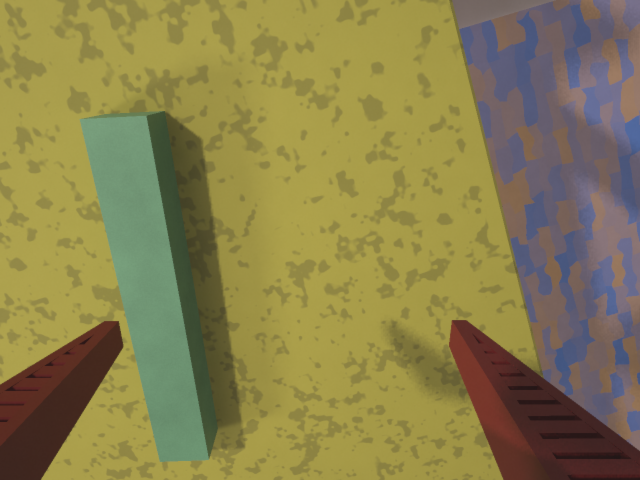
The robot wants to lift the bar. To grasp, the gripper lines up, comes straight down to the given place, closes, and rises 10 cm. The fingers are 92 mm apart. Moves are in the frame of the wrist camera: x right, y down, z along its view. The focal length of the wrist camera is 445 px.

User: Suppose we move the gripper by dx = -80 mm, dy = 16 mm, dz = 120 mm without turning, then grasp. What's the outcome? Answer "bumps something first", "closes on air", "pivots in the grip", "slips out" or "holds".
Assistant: closes on air

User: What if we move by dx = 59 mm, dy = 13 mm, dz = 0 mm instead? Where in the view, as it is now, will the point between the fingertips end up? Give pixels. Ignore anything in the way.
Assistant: (495, 380)

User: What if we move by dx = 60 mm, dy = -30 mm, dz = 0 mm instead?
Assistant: (501, 225)
